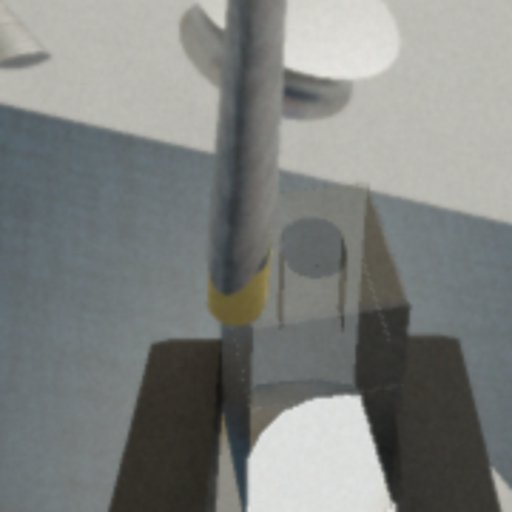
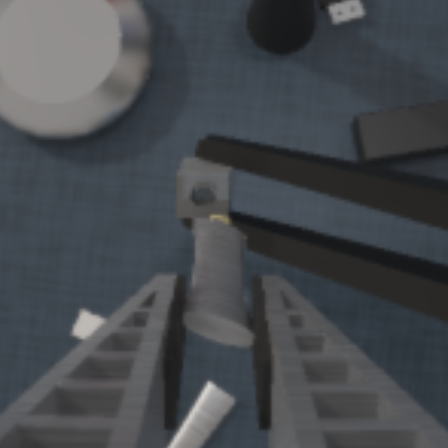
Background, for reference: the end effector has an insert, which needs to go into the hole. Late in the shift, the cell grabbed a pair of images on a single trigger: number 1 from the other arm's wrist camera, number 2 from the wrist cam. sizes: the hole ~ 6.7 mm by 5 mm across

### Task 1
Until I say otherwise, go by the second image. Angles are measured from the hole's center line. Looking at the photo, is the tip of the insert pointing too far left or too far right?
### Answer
It's pointing too far left.

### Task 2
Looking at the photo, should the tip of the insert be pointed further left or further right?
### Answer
It should be pointed further right.

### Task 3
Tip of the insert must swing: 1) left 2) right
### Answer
2

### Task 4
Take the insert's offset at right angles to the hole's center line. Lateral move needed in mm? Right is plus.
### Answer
-4.4 mm

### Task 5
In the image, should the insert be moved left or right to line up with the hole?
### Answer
Left

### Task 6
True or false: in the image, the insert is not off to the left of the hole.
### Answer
True

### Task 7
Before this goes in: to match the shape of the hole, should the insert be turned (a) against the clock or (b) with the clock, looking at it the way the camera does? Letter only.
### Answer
a

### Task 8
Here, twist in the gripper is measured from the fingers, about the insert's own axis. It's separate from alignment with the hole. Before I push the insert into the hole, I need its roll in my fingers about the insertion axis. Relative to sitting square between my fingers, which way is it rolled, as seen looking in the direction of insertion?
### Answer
Clockwise

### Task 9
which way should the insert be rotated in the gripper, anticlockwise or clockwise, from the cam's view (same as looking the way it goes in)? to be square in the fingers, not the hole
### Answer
anticlockwise

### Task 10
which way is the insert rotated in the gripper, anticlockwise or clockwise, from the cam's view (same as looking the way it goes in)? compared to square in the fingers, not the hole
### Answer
clockwise

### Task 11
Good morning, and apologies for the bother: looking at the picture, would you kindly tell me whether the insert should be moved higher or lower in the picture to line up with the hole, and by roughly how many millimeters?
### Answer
Higher, by 7.0 mm

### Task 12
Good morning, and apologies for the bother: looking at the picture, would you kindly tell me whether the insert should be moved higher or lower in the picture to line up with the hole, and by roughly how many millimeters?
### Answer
Higher, by 7.0 mm
